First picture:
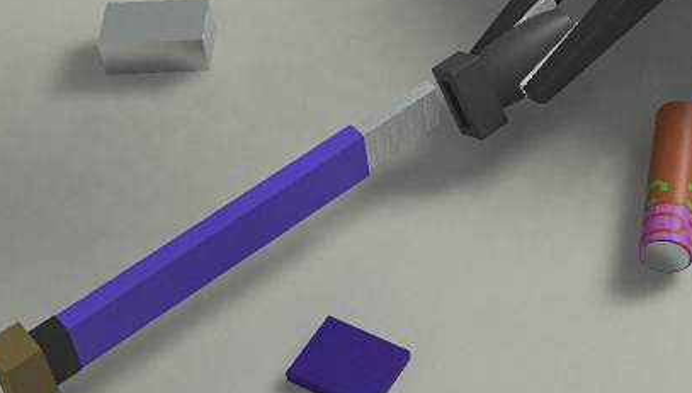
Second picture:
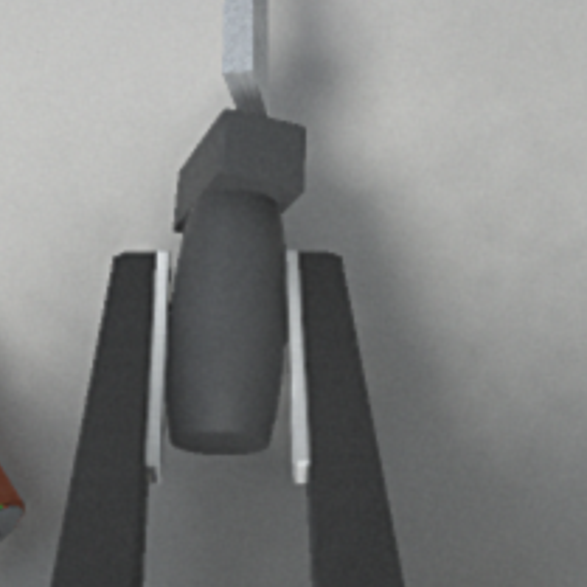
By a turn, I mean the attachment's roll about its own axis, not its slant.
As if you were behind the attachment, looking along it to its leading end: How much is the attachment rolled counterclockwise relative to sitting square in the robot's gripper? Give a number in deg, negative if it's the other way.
-19
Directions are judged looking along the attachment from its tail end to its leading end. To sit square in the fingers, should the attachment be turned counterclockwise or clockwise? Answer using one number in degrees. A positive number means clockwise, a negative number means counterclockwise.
-19
